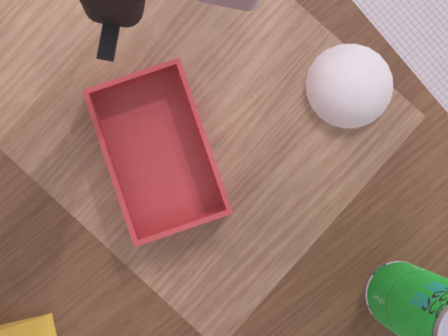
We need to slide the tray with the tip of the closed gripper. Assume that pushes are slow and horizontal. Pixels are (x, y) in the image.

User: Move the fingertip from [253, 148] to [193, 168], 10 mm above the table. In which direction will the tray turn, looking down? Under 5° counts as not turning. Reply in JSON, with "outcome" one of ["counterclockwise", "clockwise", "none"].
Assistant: {"outcome": "clockwise"}
